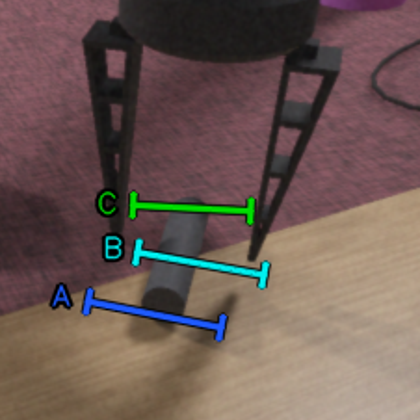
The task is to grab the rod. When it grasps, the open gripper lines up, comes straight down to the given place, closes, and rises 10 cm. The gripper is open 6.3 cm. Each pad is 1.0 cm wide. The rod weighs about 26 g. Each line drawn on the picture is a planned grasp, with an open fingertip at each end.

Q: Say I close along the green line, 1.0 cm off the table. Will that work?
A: No.
